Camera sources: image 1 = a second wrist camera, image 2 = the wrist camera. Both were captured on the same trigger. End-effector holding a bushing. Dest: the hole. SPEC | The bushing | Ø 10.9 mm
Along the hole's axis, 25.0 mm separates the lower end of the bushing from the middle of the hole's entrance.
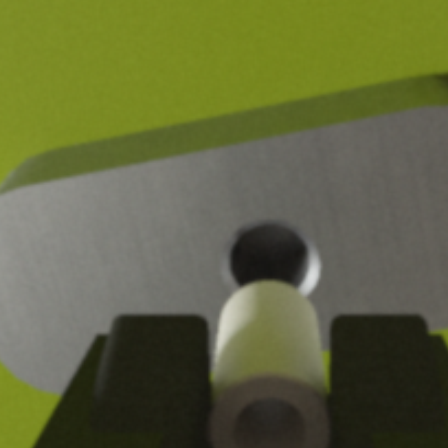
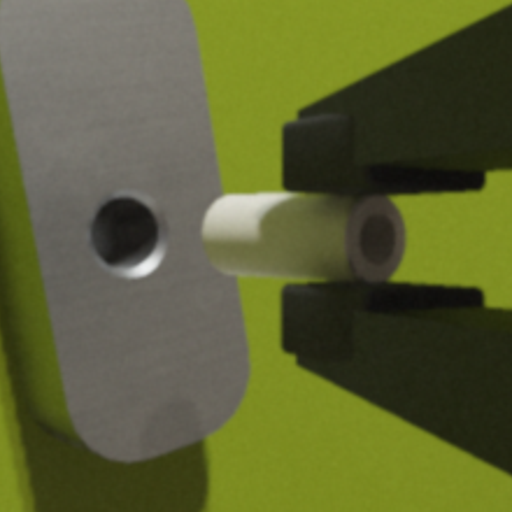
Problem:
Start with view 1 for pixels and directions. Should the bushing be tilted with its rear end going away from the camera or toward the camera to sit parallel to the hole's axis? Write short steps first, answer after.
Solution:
If it were straight, the bushing would be seen about 26° from end-on
It's seen about 20° from end-on
Its rear end leans 26 - 20 = 6° toward the camera, so its tip points away from the camera
=> Away

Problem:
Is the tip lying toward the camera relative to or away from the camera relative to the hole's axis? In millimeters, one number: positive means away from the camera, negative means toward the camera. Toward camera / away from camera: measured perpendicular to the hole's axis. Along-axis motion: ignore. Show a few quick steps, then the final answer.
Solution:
View 1: tip at (268, 327), hole at (269, 265)
View 2: tip at (234, 235), hole at (128, 233)
Let g be the gap along the axis, d the offset away from view 1's camera, and s the offset to the right in view 1
s ≈ 0.0 mm
In view 1 it looks 6.9 mm out along the axis: 0.39 g + 0.92 d = 6.9
In view 2 it looks 14.0 mm out along the axis: 0.45 g - 0.89 d = 14.0
Solving: g = 25.0 mm, d = -3.1 mm
=> -3.1
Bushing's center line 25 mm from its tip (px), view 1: (269, 422)
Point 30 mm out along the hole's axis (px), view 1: (268, 372)
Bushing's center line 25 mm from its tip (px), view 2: (366, 238)
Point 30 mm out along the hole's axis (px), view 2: (235, 235)
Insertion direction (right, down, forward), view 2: [-0.66, -0.02, 0.75]
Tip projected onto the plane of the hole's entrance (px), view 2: (147, 233)
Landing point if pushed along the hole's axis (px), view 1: (269, 244)

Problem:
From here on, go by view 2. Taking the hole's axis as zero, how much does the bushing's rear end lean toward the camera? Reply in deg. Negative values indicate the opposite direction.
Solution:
-7

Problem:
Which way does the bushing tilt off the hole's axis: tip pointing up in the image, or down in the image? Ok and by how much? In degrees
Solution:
0 degrees
